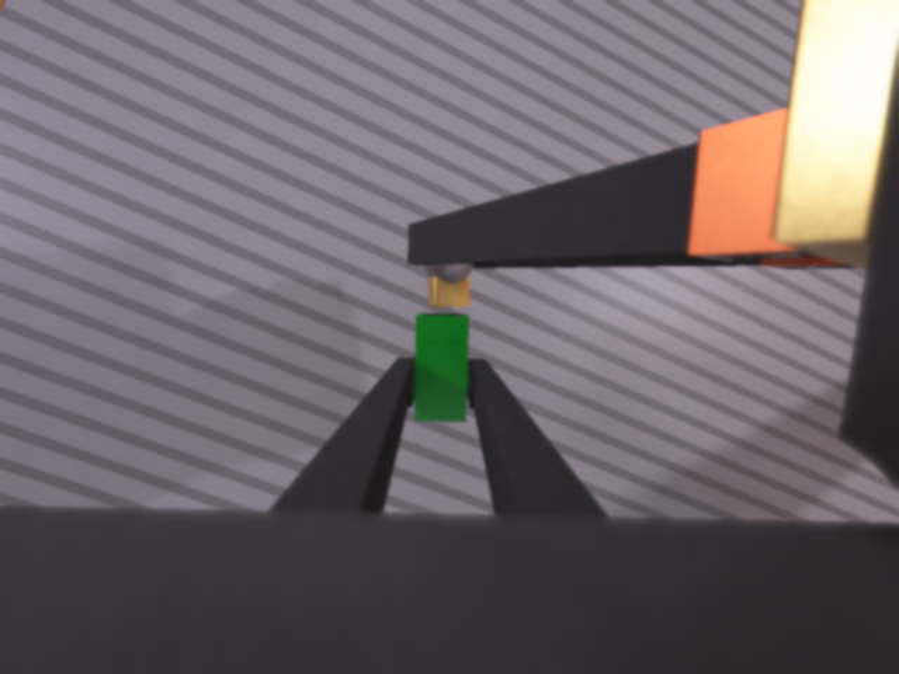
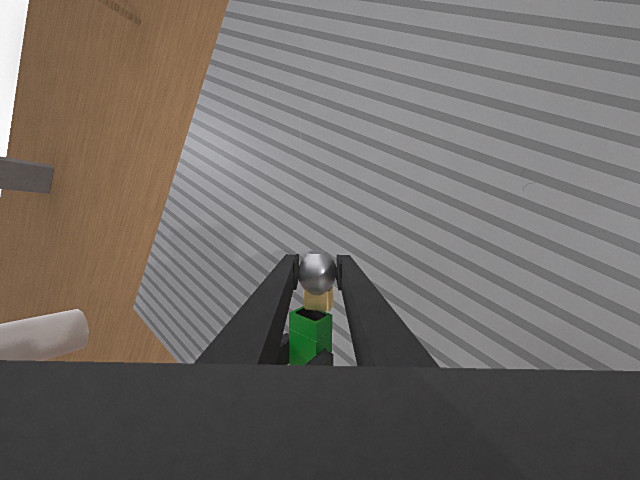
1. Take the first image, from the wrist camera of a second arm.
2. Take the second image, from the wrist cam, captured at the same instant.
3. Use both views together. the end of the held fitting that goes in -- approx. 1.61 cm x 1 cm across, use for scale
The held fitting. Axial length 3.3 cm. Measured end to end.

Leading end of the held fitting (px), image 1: (449, 306)
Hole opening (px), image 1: (443, 314)
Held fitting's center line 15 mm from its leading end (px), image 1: (448, 269)
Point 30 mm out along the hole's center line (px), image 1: (444, 239)
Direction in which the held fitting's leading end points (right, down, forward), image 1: [0.03, 0.99, 0.15]
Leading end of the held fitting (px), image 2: (318, 307)
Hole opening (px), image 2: (310, 313)
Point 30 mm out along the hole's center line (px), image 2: (311, 264)
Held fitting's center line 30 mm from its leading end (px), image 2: (316, 257)
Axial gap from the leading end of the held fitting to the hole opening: 3 mm
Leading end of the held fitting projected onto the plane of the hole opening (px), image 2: (318, 312)
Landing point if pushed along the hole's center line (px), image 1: (449, 313)
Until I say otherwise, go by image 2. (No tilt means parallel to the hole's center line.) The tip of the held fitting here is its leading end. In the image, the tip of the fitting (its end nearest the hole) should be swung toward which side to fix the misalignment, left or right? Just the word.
left
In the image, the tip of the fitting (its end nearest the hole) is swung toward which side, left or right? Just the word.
right
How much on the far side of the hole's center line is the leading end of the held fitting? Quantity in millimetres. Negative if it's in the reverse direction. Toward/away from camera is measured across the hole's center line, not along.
2
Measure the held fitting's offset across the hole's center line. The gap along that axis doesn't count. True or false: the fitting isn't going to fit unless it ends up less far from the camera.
True
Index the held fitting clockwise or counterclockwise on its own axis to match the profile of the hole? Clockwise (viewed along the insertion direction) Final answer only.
Clockwise
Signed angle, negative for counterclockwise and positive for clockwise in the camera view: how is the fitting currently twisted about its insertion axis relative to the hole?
-21°
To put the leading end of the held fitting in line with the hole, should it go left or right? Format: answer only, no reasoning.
Left
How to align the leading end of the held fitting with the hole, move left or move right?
Left
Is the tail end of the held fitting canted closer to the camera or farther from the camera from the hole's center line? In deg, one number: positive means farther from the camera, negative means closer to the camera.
1
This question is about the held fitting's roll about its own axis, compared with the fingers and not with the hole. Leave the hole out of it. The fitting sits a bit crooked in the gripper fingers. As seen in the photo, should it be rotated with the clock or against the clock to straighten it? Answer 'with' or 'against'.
against
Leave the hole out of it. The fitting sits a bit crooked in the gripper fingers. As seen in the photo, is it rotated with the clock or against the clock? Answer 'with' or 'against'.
with
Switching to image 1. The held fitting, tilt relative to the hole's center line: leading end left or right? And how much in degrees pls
Right, 3 degrees
